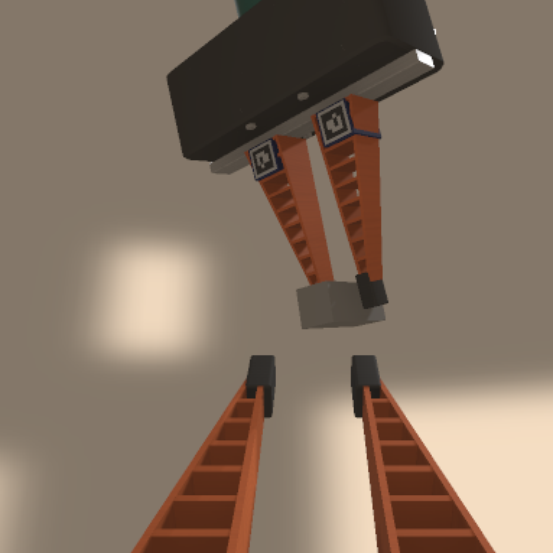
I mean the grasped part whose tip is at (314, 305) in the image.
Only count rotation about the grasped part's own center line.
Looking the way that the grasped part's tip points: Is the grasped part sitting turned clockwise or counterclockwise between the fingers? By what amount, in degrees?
1 deg clockwise

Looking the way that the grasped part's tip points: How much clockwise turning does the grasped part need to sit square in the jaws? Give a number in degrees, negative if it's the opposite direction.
-1

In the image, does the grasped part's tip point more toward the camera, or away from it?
toward
